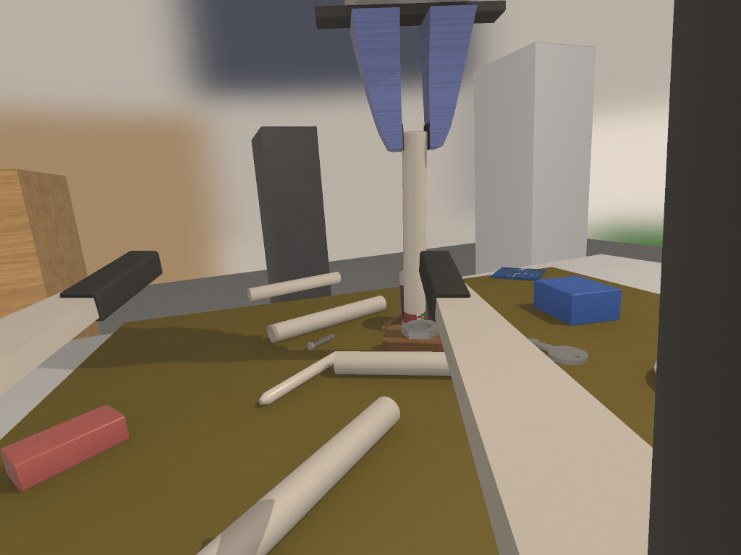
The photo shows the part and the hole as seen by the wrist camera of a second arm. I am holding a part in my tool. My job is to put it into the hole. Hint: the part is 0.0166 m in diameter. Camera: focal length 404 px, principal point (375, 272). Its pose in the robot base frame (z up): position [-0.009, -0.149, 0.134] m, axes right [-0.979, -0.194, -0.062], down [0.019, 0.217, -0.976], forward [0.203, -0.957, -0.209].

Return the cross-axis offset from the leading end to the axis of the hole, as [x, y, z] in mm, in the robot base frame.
[-3.3, -4.1, 0.0]
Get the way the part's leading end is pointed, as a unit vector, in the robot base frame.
[0.06, -0.14, -0.99]
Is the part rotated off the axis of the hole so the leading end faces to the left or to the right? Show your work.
Leading end at (414, 309)
50 mm back along its center line: (414, 247)
If it were straight, that would be at (411, 245)
The difference has a component of 2.7 px to the right
At about 1.37 px/mm, that's 2.7 / 1.37 = 2.0 mm
Its top leans asin(2.0 / 50) = 2° that way, so its leading end points to the left
Answer: left
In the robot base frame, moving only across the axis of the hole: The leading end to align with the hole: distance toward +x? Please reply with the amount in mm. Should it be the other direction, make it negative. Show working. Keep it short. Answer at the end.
Move to the right ≈ 3.7 mm, along [-0.99, -0.11, 0.00]
Move away from the viewer ≈ 3.7 mm, along [0.11, -0.99, 0.00]
x: 3.7 × -0.99 + 3.7 × 0.11 = -3.3 mm
Answer: -3.3
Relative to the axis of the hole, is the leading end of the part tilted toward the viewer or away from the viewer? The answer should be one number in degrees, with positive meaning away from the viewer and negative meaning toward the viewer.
9
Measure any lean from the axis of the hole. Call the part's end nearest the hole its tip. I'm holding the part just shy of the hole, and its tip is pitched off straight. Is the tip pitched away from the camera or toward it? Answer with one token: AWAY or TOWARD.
AWAY
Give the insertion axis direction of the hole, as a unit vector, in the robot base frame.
[0.00, 0.00, -1.00]
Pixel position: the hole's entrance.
(420, 325)
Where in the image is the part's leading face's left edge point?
(403, 309)
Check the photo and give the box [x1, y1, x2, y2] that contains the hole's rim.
[408, 322, 431, 329]
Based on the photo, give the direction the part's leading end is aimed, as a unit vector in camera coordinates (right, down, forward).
[0.04, 0.93, 0.36]
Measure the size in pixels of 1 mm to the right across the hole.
1.3
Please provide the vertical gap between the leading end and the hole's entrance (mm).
14.4 mm
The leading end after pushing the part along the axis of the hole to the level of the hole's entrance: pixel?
(415, 327)
